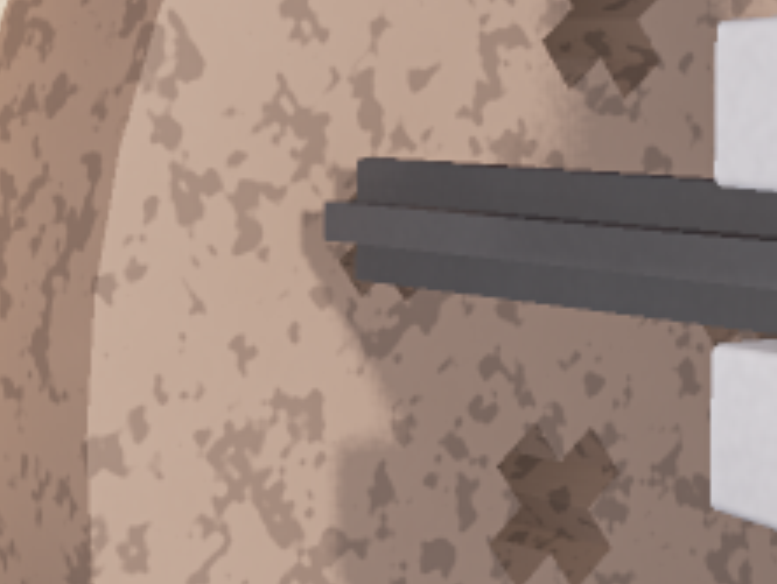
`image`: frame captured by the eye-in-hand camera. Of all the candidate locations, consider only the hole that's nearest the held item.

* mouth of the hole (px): x=390, y=237
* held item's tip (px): x=365, y=218
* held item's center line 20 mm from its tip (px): x=601, y=240
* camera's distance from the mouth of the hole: 15.8 cm
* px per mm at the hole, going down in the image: 16.3
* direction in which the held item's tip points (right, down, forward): [-0.53, 0.01, 0.85]
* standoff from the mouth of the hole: 2 mm
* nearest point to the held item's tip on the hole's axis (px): x=416, y=240
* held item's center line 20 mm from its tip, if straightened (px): x=604, y=245
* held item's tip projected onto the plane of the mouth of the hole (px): x=340, y=215
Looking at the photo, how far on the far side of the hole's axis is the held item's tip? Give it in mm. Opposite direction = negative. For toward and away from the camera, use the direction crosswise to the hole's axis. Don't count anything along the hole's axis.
-4
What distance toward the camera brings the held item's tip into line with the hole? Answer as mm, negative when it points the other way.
-4
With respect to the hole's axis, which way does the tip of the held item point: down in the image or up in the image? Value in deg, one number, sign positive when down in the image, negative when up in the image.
1
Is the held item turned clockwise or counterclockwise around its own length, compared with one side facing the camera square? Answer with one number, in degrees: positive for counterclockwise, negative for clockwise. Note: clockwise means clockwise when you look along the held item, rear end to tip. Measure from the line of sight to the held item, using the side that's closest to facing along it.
6
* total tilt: 1°
